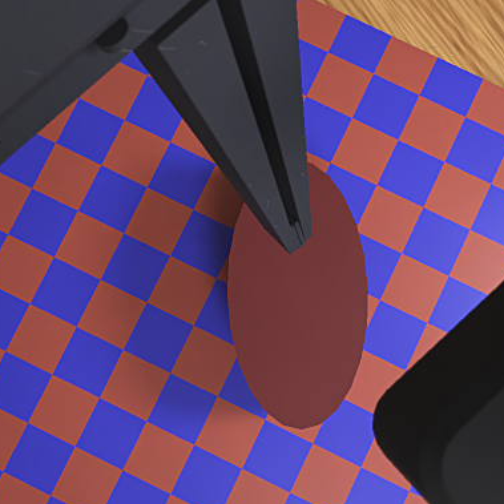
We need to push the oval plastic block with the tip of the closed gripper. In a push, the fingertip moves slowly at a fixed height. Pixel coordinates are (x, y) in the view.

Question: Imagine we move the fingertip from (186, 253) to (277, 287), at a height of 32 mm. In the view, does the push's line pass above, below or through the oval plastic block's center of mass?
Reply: Through it

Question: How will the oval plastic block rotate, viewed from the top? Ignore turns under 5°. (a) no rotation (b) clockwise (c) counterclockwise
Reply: a
